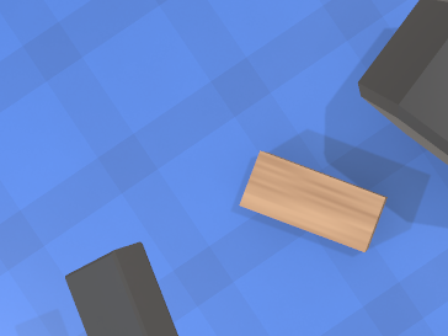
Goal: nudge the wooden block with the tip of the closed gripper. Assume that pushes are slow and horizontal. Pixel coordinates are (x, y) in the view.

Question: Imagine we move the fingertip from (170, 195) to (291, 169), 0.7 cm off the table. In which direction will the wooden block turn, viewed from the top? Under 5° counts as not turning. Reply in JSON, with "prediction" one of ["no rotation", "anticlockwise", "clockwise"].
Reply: {"prediction": "clockwise"}
